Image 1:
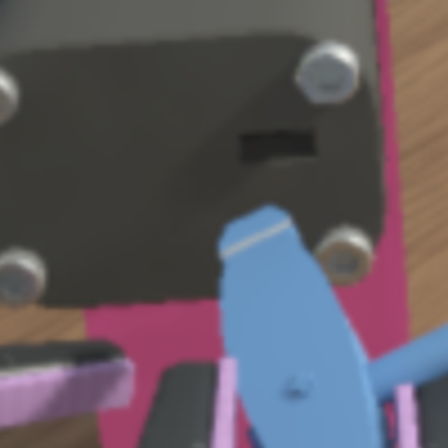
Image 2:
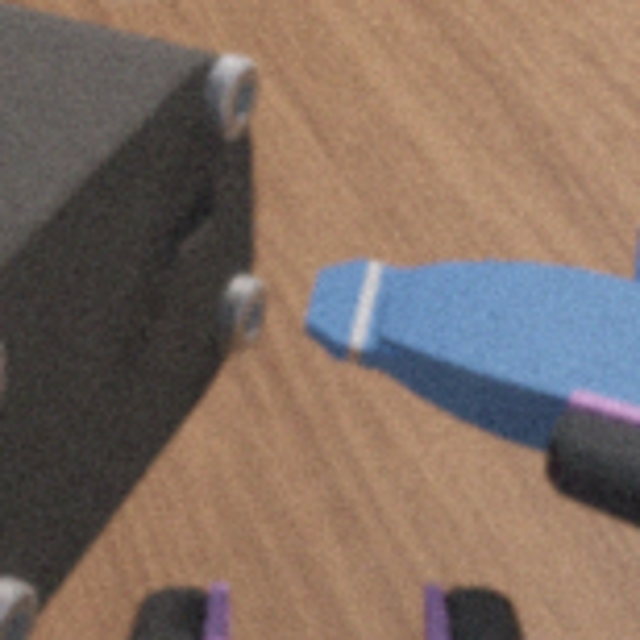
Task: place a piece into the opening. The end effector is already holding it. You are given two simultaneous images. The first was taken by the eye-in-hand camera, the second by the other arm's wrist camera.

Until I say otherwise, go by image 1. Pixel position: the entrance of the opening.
[277, 147]
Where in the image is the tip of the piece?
[251, 221]
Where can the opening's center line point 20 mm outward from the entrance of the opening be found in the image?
[272, 246]
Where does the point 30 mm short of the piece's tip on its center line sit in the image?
[327, 441]
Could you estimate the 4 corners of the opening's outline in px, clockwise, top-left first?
[238, 135], [313, 130], [316, 159], [241, 164]
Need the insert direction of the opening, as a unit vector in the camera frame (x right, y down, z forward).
[0.00, -0.31, 0.95]
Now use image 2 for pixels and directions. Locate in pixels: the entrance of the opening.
[190, 225]
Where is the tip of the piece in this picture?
[311, 300]
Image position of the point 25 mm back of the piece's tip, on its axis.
[625, 376]
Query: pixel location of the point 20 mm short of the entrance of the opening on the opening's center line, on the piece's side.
[416, 289]
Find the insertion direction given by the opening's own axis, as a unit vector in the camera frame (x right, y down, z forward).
[-0.91, -0.20, 0.37]
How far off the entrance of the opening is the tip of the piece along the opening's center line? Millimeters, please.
12.2 mm
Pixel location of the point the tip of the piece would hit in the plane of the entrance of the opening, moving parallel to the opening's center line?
[176, 261]
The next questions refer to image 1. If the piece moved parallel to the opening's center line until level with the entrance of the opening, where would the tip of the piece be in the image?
[255, 163]
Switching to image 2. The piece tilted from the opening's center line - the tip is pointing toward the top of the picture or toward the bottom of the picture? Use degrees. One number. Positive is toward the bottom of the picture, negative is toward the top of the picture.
2
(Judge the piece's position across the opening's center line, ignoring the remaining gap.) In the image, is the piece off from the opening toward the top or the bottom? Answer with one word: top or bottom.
bottom
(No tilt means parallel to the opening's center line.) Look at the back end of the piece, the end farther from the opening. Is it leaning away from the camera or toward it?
Away
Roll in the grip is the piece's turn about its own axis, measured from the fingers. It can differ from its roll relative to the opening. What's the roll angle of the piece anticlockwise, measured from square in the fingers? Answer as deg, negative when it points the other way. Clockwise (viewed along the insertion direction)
20
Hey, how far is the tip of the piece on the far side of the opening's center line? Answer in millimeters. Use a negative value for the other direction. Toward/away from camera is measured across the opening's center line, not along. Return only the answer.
-0.7
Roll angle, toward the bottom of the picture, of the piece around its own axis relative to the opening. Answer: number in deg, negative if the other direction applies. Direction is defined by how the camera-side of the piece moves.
17
